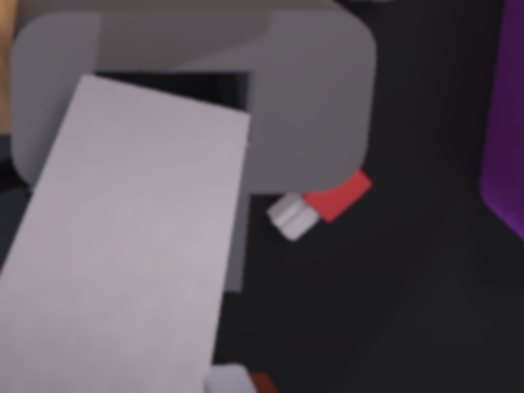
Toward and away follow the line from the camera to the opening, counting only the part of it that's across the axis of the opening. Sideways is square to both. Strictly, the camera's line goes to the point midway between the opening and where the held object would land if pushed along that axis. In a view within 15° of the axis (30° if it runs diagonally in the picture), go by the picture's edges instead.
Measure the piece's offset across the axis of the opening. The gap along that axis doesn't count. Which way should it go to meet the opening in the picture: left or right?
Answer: Right
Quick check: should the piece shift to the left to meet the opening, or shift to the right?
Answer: It should shift to the right.
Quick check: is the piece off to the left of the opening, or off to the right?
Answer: It's off to the left.
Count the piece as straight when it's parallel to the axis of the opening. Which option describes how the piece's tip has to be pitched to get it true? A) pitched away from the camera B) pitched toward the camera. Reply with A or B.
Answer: A
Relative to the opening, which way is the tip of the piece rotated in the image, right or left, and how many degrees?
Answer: Right, 30 degrees
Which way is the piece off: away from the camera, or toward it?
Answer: toward
